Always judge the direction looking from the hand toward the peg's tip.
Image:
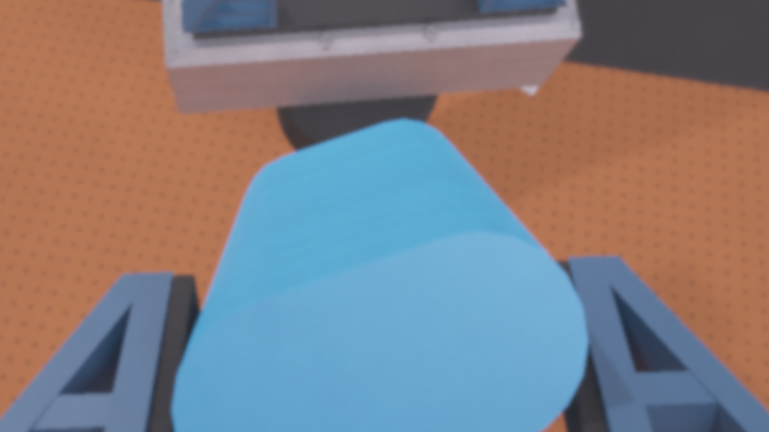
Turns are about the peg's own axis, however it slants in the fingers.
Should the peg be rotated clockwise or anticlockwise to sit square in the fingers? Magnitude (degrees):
16° clockwise
